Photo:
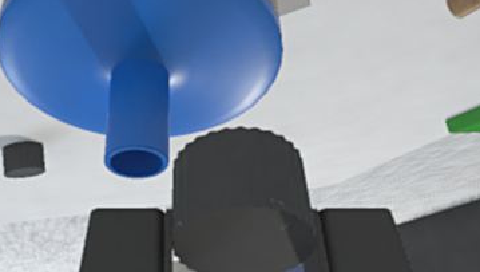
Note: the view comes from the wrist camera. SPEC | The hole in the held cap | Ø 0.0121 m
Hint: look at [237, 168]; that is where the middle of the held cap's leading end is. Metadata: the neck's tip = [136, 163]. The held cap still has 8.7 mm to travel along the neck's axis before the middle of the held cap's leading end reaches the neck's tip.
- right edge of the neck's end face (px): [169, 163]
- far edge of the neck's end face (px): [138, 179]
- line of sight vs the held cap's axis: 54°
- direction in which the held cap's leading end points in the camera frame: [0.00, -0.71, 0.70]
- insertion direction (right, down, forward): [-0.01, -0.79, 0.61]
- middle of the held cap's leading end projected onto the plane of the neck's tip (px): [233, 114]
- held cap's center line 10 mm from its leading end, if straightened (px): [242, 239]
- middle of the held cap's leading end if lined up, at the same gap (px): [134, 213]
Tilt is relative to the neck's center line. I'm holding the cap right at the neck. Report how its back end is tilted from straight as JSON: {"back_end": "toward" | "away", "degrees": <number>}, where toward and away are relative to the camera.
{"back_end": "toward", "degrees": 7}
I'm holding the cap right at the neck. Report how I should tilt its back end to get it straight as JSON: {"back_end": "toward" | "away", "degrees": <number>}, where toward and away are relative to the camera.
{"back_end": "away", "degrees": 7}
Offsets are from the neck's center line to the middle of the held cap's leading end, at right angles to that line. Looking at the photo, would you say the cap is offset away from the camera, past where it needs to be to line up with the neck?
No
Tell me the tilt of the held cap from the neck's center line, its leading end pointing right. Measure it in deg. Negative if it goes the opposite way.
0
